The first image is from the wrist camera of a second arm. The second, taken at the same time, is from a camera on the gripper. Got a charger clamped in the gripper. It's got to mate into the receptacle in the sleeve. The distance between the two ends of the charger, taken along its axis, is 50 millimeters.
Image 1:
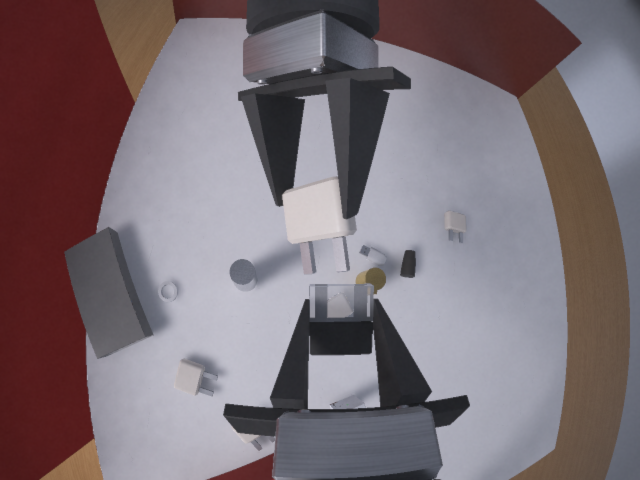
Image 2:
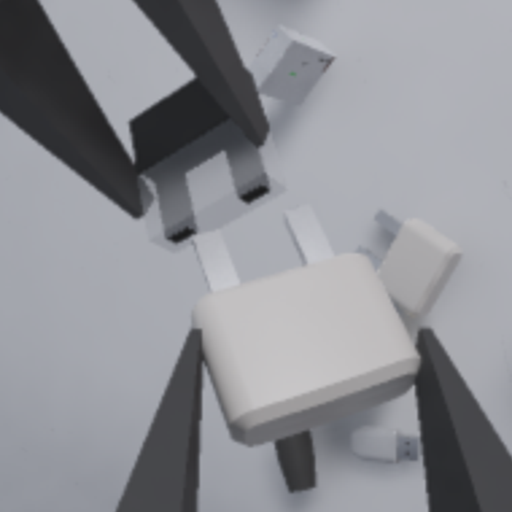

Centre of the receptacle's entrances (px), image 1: (341, 285)
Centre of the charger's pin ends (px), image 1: (326, 272)
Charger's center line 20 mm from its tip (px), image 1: (321, 237)
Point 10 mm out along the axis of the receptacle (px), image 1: (341, 267)
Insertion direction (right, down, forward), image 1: [0.00, 1.00, -0.05]
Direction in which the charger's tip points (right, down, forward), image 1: [0.14, 0.99, -0.03]
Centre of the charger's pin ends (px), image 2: (251, 223)
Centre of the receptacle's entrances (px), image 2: (217, 215)
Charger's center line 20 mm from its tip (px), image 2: (280, 293)
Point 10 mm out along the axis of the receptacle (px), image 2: (225, 251)
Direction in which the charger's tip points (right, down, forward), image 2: [-0.33, -0.70, 0.63]
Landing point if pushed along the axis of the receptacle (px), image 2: (244, 199)
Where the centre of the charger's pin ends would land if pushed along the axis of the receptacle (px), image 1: (326, 285)

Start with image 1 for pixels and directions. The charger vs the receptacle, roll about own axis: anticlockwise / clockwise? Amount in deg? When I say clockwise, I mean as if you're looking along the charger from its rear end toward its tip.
34° clockwise

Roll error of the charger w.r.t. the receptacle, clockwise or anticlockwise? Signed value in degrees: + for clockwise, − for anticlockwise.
34

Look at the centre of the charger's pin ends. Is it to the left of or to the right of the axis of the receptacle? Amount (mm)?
8.2 mm left

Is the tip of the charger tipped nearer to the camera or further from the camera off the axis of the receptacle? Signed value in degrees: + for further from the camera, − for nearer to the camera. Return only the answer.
2

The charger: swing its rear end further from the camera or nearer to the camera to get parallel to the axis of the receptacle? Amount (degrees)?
2° further

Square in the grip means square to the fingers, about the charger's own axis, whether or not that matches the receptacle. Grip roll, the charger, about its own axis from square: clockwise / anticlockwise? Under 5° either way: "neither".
neither

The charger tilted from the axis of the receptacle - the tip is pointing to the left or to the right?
Right

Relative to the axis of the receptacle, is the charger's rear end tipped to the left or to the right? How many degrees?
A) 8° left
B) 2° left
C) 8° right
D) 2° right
A

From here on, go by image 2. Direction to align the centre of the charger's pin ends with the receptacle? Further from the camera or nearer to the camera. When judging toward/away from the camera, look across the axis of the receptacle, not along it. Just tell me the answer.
Further

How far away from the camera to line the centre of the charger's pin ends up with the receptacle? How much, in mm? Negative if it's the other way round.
3.9

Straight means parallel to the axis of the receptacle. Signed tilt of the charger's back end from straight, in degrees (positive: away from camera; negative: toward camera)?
-5°
